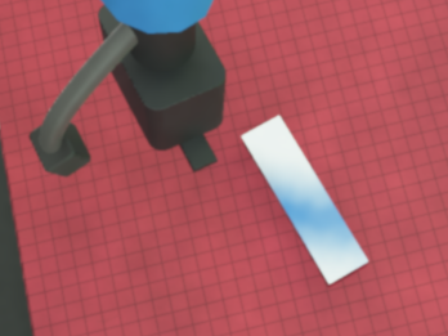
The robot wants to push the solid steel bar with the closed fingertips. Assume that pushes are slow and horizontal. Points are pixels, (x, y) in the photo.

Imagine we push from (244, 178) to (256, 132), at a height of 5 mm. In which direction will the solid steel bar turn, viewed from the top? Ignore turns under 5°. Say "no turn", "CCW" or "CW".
CW
